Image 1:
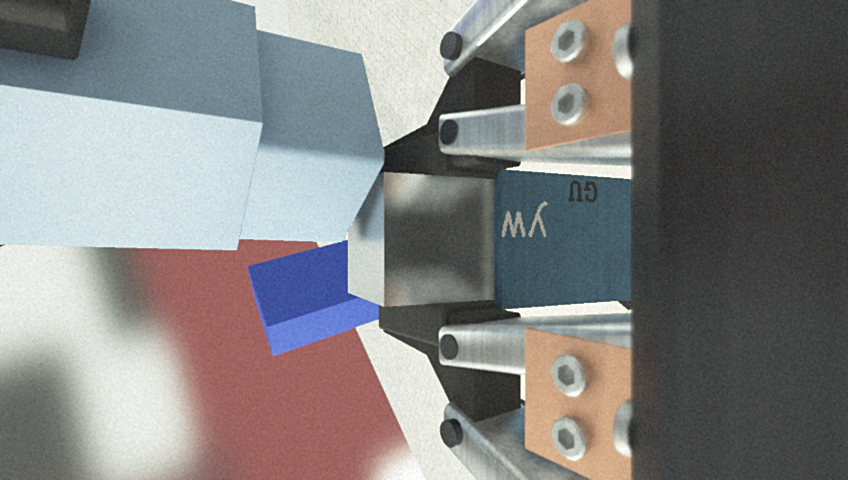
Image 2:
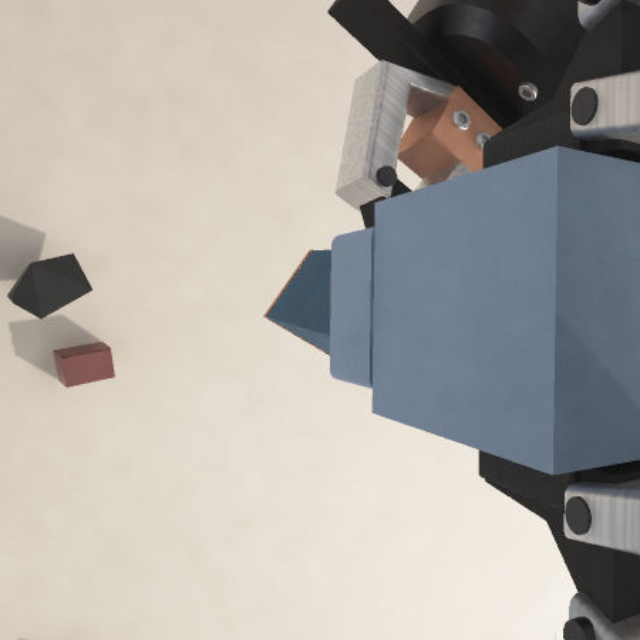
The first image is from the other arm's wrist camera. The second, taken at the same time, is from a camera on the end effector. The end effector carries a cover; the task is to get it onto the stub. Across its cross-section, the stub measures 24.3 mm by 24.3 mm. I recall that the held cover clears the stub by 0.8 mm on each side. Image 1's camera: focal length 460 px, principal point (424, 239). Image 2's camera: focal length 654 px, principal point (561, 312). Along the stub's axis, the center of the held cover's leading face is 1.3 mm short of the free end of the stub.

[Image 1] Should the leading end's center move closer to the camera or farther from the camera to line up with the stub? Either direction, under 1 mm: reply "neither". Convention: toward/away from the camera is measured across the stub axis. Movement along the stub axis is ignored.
Closer
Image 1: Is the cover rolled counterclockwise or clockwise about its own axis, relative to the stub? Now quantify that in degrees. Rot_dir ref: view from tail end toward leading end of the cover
Counterclockwise, 32 degrees
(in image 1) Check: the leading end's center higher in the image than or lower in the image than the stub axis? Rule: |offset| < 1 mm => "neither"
Higher
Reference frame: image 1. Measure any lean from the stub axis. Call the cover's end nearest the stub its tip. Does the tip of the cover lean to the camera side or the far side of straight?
It leans to the far side, by 3°.
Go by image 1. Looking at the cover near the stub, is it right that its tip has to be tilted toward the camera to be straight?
Yes
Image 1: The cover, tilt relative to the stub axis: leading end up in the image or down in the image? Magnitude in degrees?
Down, 2 degrees
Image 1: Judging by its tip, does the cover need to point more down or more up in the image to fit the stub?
up
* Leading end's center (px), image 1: (351, 151)
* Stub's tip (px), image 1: (364, 239)
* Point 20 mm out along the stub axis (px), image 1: (260, 239)
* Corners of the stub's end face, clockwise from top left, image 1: (348, 186), (384, 172), (384, 306), (348, 292)
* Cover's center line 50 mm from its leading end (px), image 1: (56, 113)
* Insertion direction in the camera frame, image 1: [0.91, 0.00, 0.42]
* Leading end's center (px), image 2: (398, 308)
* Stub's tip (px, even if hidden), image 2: (470, 332)
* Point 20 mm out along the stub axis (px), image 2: (519, 341)
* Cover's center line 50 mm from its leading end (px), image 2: (534, 310)
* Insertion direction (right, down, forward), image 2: [-0.62, -0.07, 0.78]
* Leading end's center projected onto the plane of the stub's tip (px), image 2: (396, 307)
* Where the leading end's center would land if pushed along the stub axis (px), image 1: (356, 151)
